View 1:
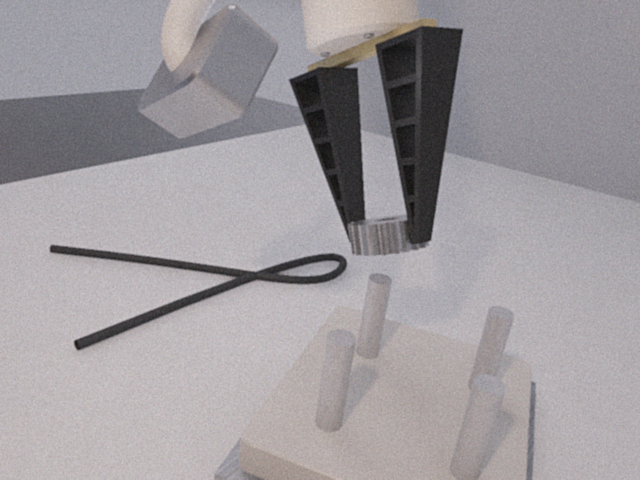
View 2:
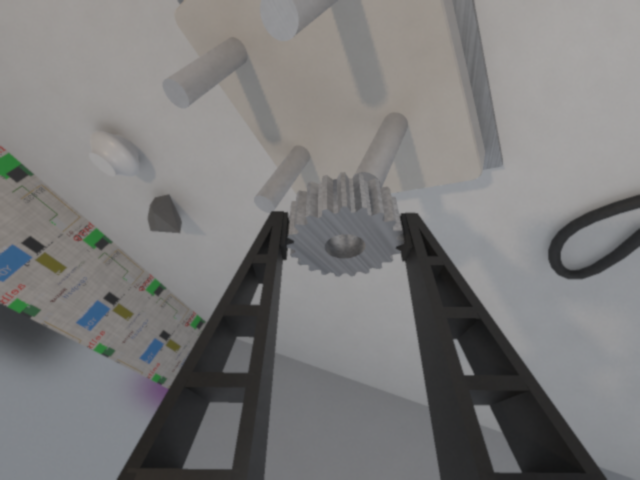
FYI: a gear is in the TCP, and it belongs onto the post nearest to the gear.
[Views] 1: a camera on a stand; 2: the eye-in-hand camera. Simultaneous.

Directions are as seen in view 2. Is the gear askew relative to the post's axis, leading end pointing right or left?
Left
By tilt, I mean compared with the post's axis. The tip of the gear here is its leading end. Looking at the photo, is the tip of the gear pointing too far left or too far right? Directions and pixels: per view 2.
It's pointing too far left.
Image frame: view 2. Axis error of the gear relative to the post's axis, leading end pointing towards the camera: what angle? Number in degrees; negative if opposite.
-6
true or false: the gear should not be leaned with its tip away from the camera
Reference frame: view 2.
true
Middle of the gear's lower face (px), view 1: [390, 248]
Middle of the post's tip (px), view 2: [366, 184]
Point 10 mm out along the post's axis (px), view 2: [358, 200]
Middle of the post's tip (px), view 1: [380, 278]
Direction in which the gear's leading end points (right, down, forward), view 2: [0.01, -0.79, 0.61]
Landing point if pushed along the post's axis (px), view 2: [359, 182]
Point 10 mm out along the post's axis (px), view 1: [383, 262]
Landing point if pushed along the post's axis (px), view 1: [384, 281]
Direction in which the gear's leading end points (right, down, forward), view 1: [0.13, 0.99, 0.10]
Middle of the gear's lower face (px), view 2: [343, 214]
